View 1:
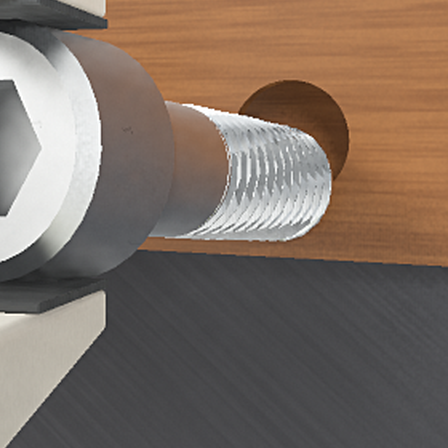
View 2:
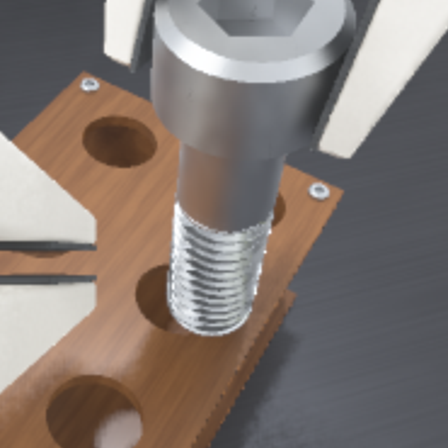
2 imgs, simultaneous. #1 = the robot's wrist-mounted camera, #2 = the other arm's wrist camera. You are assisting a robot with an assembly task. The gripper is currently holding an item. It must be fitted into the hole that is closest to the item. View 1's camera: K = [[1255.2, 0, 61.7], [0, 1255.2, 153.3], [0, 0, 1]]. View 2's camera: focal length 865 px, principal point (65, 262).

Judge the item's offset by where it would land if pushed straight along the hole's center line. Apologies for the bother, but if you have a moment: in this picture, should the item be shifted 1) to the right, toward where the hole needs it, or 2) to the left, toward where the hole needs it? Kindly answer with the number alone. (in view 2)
2
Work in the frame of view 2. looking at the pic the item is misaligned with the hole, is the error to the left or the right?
to the right
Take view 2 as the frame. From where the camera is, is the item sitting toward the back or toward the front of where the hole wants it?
front
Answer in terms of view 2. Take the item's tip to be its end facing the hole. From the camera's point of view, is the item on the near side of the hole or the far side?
The near side.
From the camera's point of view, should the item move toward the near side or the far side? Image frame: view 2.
Toward the far side.
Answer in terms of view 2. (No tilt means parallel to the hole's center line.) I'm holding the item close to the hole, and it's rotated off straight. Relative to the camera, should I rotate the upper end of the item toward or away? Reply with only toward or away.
away
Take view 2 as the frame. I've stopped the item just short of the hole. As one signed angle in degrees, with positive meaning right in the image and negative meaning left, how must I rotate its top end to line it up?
5°
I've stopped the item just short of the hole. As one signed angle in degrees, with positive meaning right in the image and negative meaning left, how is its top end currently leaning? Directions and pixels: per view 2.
-5°
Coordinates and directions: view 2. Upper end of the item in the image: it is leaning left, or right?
left
